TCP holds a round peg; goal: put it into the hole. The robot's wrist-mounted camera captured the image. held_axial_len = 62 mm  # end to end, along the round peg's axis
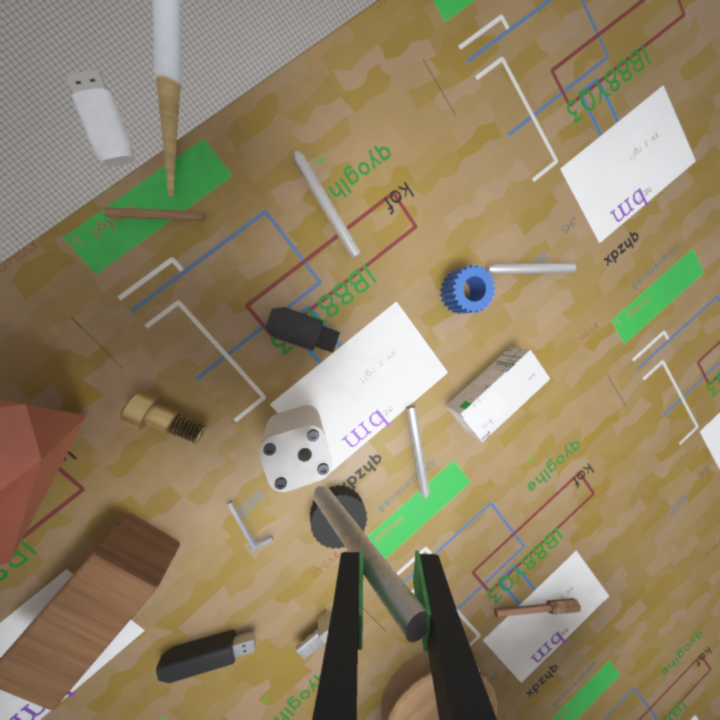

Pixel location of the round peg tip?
(318, 490)
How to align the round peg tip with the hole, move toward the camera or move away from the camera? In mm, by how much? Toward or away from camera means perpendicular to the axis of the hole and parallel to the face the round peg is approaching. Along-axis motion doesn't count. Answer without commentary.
Toward, 1 mm
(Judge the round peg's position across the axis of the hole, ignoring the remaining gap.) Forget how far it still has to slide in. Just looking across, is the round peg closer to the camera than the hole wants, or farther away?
farther away
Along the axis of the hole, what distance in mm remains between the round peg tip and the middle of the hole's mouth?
33 mm
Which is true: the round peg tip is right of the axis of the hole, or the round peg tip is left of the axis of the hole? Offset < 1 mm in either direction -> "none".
Right
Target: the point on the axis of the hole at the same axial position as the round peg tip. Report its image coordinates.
(307, 489)
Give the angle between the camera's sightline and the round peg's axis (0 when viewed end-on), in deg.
34°
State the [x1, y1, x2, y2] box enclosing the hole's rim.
[297, 447, 312, 461]
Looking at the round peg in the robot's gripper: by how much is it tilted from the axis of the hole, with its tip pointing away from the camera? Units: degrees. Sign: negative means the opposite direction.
-1
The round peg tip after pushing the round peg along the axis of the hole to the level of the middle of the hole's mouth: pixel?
(313, 455)
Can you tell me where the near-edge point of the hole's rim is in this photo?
(303, 447)
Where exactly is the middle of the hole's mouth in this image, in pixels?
(304, 454)
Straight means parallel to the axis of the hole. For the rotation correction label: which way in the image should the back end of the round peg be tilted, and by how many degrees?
Left, 16°
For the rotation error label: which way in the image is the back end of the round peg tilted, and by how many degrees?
Right, 16°
